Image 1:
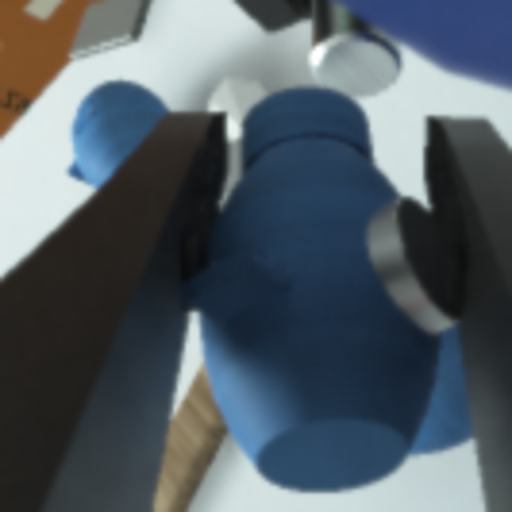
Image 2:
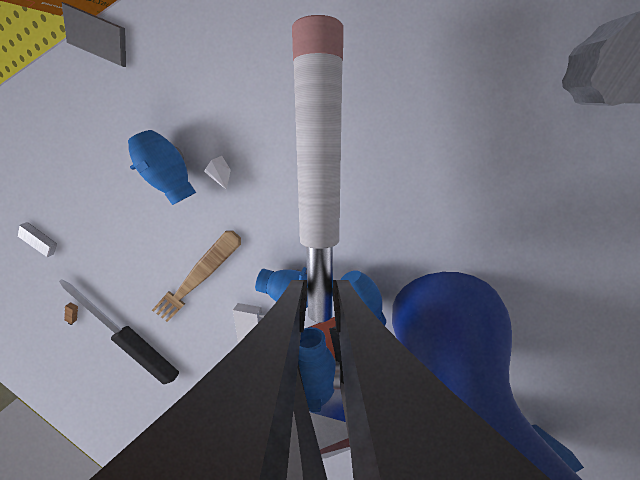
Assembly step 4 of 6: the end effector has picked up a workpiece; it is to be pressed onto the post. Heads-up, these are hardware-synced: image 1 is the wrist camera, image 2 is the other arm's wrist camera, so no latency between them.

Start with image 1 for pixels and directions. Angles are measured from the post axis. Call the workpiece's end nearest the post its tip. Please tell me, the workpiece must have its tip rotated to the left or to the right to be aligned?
To the right.
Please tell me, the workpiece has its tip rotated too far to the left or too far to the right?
Too far to the left.
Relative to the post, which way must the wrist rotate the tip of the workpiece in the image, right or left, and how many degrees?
Right, 5 degrees
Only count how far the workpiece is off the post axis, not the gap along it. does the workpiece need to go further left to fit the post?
no
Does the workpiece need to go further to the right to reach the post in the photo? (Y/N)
Y
